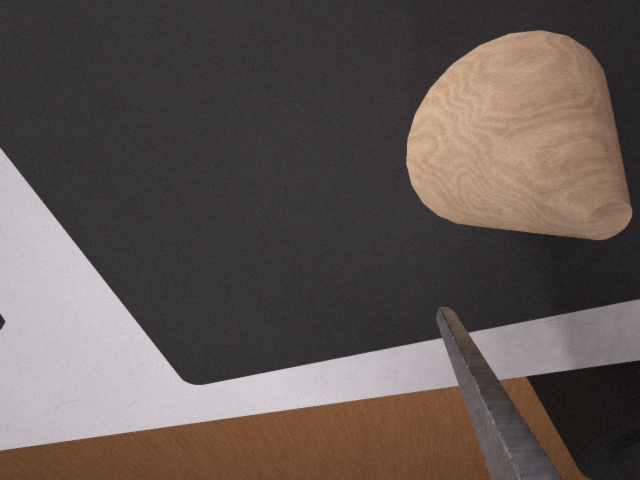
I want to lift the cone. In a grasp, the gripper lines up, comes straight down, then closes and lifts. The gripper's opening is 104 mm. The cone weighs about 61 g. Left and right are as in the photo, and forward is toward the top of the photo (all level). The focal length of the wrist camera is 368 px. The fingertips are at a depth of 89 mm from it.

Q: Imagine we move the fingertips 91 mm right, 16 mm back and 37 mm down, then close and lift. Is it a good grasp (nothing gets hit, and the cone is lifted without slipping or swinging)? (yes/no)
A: no

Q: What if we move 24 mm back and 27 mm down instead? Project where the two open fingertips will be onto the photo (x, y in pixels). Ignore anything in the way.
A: (92, 310) and (402, 307)
